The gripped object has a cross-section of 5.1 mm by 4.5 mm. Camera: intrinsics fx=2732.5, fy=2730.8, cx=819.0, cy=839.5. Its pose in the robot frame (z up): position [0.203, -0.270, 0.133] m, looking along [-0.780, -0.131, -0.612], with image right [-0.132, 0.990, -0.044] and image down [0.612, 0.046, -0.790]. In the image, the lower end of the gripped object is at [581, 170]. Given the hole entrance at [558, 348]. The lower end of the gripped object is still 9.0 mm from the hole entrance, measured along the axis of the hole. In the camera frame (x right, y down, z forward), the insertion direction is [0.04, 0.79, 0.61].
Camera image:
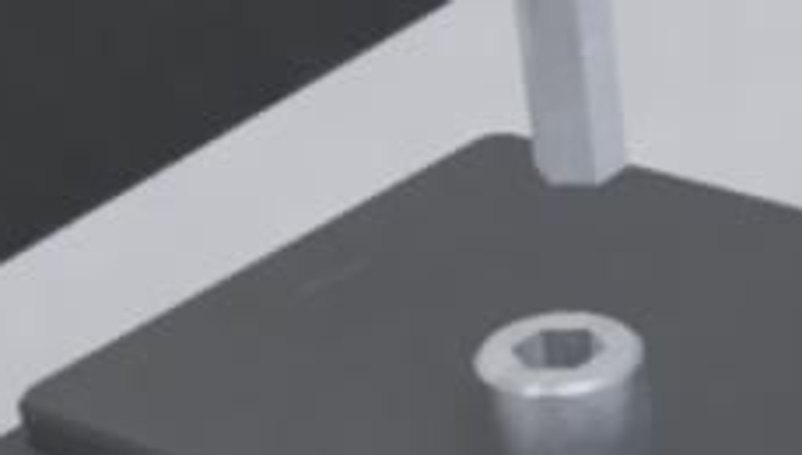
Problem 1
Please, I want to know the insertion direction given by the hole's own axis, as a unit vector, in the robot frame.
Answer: [0.00, 0.00, -1.00]
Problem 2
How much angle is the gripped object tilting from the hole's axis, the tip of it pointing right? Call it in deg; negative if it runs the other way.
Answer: 0.8
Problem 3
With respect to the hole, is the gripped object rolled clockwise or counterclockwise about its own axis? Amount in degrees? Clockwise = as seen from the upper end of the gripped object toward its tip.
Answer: clockwise, 2.5 degrees
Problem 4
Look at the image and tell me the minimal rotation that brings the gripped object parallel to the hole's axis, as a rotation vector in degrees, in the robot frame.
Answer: [0, -3, 0]
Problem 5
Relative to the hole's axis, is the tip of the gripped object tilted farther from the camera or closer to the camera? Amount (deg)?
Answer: farther, 2.9 degrees
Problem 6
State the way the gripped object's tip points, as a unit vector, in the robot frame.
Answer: [-0.05, 0.00, -1.00]
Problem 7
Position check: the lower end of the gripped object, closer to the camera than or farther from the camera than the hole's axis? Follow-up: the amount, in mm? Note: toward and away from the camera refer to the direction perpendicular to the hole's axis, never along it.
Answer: farther, 3.0 mm
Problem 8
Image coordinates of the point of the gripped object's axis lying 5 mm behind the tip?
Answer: [571, 83]
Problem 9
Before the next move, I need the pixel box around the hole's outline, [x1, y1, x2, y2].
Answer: [511, 328, 605, 369]
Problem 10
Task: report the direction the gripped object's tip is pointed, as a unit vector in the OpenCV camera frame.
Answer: [0.05, 0.76, 0.65]
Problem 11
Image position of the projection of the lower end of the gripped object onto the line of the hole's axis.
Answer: [541, 196]
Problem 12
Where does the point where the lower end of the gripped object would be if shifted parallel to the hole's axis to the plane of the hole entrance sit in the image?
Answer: [597, 320]
